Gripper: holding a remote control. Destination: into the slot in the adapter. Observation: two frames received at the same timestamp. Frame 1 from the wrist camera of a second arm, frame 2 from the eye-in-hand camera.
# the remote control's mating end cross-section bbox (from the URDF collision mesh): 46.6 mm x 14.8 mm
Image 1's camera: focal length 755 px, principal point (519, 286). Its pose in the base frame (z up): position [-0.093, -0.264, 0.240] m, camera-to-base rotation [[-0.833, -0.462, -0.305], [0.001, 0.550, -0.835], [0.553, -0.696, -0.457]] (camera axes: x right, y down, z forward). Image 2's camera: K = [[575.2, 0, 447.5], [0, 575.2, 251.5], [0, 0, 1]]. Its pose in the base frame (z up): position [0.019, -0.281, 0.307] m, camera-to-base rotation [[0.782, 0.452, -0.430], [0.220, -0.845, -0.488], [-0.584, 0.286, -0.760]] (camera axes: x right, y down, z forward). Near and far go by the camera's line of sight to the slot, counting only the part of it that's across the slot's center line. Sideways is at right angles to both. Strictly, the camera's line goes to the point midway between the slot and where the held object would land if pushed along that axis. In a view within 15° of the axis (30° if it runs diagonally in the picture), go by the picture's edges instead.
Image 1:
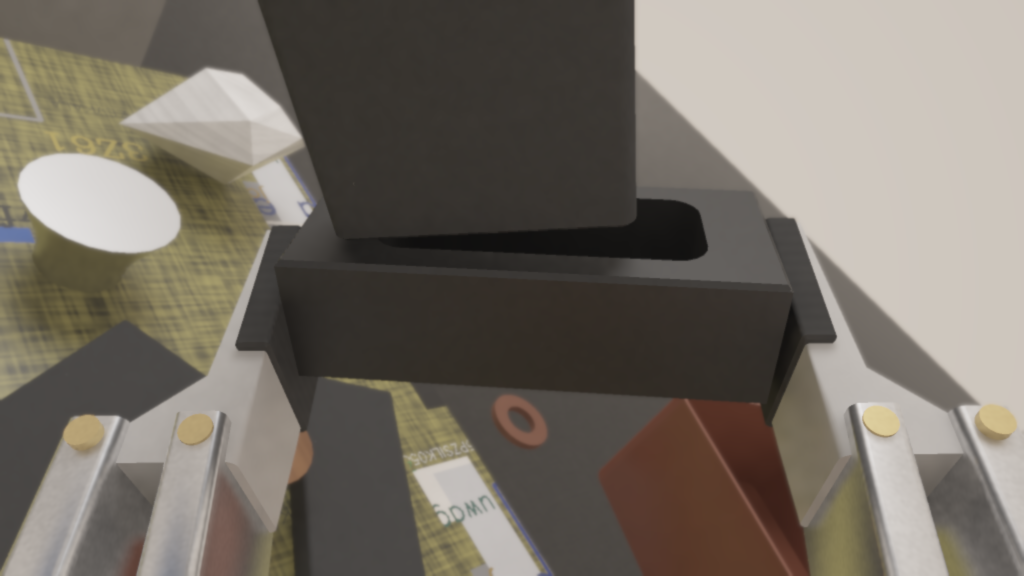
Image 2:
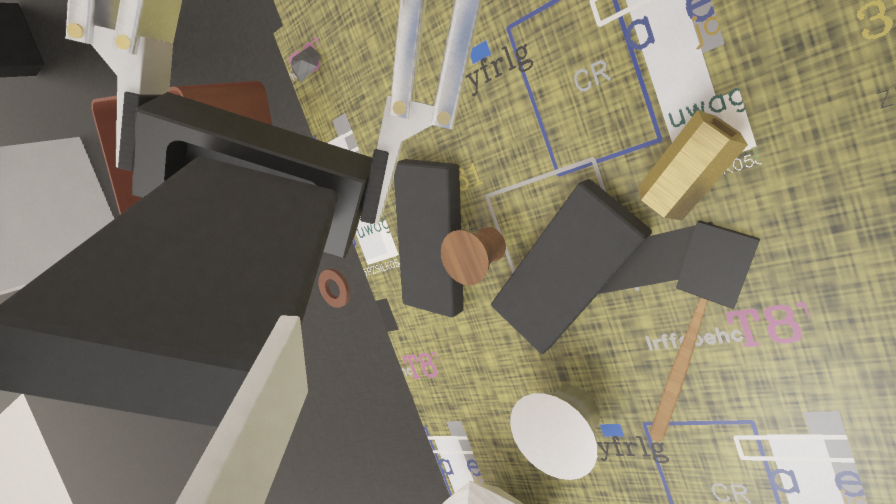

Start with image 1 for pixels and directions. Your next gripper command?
Swing the remote control's rear end 6° to the right and 8° away from the viewer, pivoting on its tip. Move the remote control 9 mm to the right. Then push it straight in.
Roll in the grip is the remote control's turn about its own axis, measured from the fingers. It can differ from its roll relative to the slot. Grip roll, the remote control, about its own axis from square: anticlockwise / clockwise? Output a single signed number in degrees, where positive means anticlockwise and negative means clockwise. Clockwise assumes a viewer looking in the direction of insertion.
-15
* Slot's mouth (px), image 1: (542, 222)
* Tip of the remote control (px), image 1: (486, 209)
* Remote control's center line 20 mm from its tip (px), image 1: (467, 94)
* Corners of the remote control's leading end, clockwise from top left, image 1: (360, 195), (625, 179), (629, 226), (343, 240)
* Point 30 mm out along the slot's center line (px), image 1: (546, 35)
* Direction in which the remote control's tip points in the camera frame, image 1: [0.11, 0.75, 0.66]
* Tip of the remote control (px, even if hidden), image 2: (265, 193)
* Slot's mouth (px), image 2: (242, 188)
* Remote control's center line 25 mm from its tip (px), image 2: (247, 218)
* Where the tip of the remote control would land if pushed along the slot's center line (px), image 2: (268, 189)
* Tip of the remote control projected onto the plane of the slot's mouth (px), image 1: (487, 227)
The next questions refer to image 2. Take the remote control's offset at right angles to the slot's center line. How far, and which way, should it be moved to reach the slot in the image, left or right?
7 mm left
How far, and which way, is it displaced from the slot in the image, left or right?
7 mm right
